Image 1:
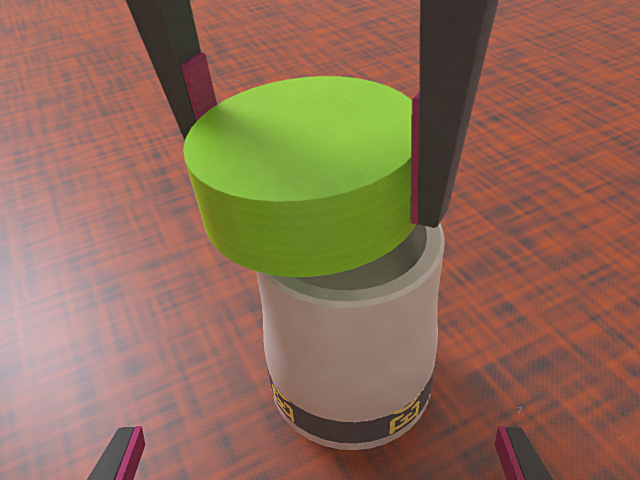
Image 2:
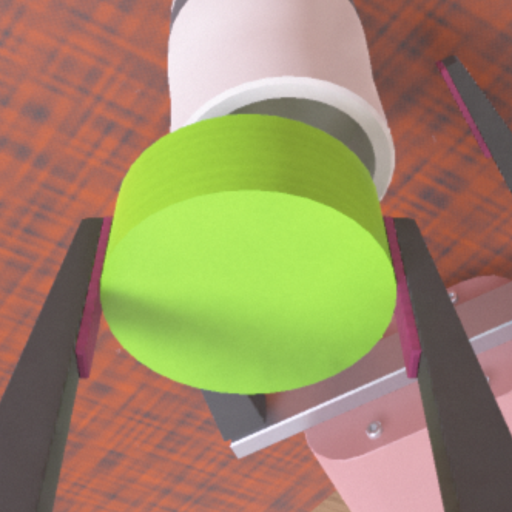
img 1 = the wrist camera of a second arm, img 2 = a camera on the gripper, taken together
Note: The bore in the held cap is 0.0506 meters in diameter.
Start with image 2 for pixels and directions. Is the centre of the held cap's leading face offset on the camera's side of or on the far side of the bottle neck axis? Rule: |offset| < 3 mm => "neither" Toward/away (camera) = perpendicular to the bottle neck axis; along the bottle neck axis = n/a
neither
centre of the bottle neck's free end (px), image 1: (347, 232)
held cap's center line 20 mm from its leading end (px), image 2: (248, 299)
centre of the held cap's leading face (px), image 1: (312, 201)
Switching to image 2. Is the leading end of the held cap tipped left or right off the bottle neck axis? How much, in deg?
right, 3.1°
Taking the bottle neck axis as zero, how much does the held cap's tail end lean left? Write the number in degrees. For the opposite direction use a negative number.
3.1
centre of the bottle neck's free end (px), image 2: (282, 172)
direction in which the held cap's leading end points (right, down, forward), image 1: [0.10, 0.76, 0.65]
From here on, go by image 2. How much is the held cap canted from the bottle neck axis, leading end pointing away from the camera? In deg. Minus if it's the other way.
0.3
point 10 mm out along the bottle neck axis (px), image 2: (287, 206)
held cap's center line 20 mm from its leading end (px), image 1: (303, 130)
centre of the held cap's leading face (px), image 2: (248, 217)
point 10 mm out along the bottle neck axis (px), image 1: (346, 202)
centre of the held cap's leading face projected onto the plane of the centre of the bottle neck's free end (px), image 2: (245, 184)
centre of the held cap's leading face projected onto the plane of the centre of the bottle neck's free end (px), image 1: (314, 230)
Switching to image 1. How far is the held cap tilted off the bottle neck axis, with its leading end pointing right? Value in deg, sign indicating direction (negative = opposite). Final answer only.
2.7
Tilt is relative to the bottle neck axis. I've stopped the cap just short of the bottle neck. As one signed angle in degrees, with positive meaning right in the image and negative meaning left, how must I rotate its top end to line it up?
2.7°
